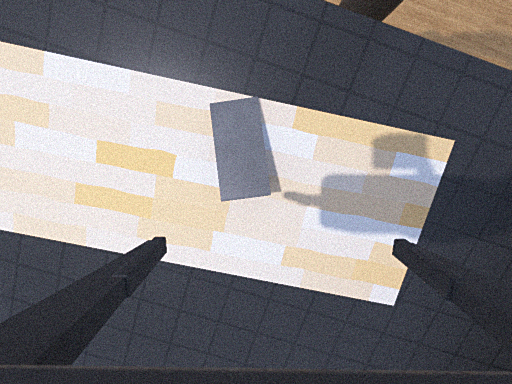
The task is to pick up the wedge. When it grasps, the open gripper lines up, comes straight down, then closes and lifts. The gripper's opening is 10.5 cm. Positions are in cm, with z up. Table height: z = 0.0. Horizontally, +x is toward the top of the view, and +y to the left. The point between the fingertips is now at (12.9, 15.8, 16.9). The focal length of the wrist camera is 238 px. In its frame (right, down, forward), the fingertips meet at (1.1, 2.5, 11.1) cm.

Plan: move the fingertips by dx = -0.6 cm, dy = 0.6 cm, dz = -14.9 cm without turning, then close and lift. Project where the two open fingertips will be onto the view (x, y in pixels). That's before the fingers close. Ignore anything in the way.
(213, 192) and (310, 193)

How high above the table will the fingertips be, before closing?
1.9 cm

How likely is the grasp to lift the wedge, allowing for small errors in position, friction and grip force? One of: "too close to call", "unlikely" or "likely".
unlikely

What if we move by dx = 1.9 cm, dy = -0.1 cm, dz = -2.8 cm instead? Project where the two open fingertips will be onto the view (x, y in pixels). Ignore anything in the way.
(184, 193) and (369, 194)

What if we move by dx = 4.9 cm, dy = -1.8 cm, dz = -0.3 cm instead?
(201, 136) and (444, 138)

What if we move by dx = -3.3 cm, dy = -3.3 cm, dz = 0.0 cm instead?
(238, 307) and (451, 310)

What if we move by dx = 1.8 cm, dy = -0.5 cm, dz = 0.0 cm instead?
(175, 208) and (408, 210)

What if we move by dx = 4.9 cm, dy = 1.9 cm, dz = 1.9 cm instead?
(82, 135) and (383, 136)

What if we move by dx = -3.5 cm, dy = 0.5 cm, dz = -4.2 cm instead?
(187, 267) and (344, 268)

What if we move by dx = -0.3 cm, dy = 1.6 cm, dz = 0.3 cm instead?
(130, 252) and (359, 255)

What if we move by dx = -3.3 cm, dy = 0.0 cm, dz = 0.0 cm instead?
(172, 307) and (384, 309)
